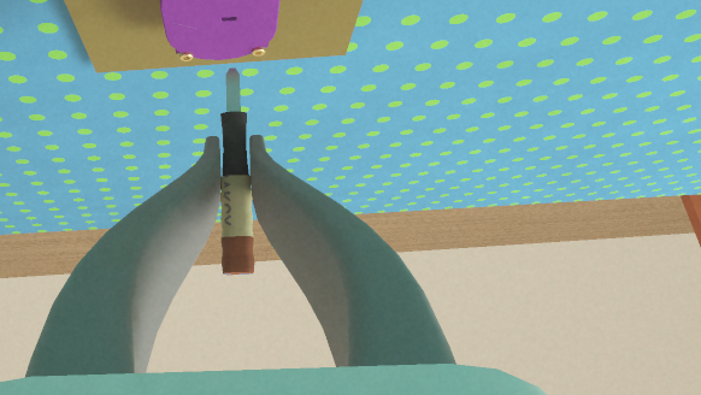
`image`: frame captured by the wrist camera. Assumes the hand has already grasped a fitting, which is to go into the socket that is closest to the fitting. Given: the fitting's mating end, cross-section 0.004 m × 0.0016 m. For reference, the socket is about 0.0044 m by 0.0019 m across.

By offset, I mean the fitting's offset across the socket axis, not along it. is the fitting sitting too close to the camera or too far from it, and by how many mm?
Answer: too far from the camera, 2.7 mm
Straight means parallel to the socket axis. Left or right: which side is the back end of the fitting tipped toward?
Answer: Left
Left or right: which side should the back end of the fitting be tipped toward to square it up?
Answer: Right
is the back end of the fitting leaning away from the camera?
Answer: yes
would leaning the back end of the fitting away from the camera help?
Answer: no
